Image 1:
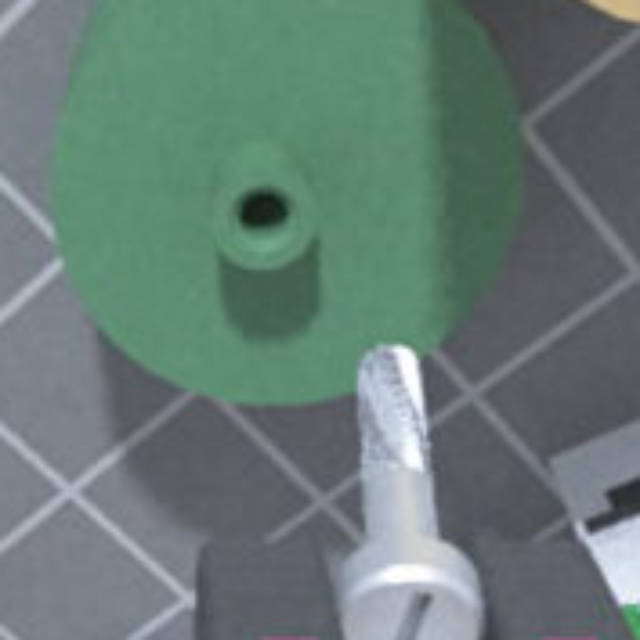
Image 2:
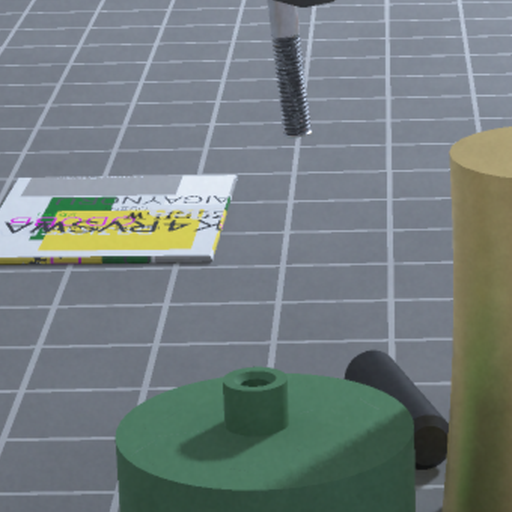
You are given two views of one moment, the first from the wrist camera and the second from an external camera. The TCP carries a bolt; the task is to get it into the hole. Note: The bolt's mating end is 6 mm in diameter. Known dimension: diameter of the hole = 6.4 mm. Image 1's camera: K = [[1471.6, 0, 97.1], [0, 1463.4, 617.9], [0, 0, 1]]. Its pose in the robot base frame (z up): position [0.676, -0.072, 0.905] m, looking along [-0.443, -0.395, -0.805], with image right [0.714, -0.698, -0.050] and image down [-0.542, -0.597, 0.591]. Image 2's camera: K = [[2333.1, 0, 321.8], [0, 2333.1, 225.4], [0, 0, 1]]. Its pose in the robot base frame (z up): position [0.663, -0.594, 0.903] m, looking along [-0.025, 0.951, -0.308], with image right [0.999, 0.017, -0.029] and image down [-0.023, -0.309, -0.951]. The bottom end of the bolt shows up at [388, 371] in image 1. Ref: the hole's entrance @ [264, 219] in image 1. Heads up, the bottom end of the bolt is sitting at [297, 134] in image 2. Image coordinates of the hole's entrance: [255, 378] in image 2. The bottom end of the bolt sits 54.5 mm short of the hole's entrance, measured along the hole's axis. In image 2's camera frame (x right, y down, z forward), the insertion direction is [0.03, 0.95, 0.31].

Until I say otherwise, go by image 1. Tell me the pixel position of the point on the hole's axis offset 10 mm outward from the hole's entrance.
[267, 249]
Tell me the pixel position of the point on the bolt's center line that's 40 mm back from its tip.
[408, 630]
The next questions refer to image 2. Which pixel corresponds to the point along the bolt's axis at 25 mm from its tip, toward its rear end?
[283, 14]
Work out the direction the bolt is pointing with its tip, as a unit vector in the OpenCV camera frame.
[0.11, 0.95, 0.29]
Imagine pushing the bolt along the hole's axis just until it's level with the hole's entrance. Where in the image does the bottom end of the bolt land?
[305, 381]
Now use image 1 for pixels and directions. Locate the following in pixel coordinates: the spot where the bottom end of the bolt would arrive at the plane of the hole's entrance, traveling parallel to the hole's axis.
[341, 176]
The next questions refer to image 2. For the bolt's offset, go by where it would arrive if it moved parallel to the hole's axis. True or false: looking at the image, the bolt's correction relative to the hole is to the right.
False
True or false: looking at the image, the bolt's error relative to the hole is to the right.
True
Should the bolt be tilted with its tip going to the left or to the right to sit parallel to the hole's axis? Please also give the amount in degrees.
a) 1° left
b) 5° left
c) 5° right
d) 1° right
b
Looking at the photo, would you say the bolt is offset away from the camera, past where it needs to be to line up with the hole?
No
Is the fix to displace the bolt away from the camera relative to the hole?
Yes
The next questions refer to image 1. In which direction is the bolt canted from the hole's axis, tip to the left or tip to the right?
Right
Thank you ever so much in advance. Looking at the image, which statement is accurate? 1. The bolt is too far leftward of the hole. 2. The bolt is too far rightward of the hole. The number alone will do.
2
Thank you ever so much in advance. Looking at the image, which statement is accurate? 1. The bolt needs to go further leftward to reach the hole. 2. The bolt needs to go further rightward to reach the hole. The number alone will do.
1
